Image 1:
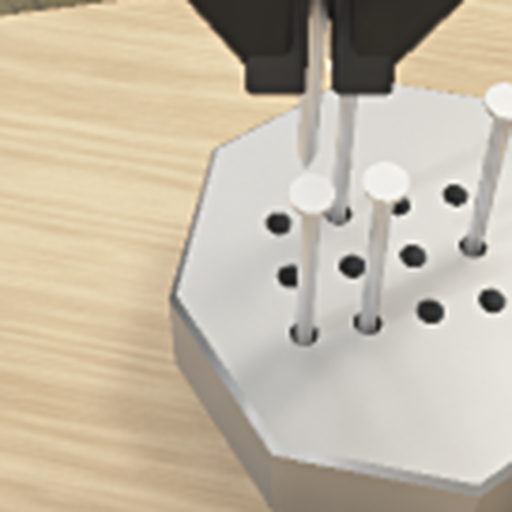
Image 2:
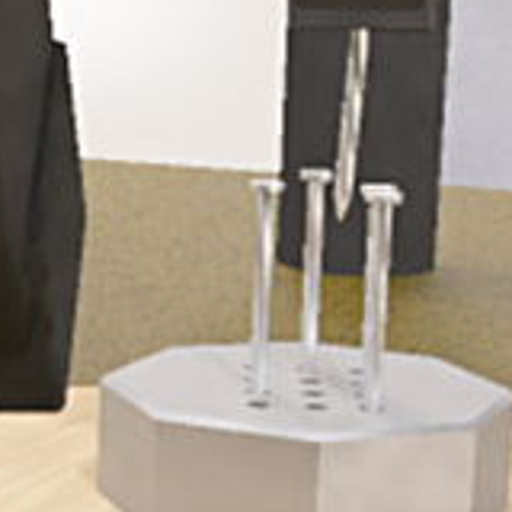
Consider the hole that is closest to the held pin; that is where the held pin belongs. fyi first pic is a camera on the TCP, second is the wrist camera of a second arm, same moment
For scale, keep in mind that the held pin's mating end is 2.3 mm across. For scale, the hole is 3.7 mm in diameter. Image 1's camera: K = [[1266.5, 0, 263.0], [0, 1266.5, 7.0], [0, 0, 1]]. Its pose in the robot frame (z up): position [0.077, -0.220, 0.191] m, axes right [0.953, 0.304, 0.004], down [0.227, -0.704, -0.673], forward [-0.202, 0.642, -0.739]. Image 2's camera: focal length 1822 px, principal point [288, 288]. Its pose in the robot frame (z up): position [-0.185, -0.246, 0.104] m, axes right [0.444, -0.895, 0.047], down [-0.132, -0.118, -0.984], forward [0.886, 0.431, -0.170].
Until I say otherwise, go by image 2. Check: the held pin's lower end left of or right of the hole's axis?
right
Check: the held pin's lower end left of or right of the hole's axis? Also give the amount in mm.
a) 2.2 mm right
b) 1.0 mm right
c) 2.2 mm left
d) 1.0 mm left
a
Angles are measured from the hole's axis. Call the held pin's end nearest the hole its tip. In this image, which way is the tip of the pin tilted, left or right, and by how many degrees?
Left, 3 degrees
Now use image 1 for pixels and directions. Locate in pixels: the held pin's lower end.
[305, 168]
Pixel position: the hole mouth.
[291, 276]
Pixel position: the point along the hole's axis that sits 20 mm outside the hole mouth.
[294, 192]
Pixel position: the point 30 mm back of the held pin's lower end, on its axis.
[316, 5]
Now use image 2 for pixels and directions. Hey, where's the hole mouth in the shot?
[315, 406]
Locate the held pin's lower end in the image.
[340, 219]
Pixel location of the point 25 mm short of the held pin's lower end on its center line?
[358, 48]
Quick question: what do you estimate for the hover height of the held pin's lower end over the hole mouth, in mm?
28.1 mm
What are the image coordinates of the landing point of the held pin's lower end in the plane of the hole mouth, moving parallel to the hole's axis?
[330, 406]
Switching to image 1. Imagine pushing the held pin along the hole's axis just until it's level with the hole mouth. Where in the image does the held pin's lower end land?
[299, 290]
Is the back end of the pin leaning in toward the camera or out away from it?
toward
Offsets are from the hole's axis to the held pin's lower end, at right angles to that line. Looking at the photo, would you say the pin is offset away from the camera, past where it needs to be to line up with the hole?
No
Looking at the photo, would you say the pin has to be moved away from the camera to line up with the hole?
Yes
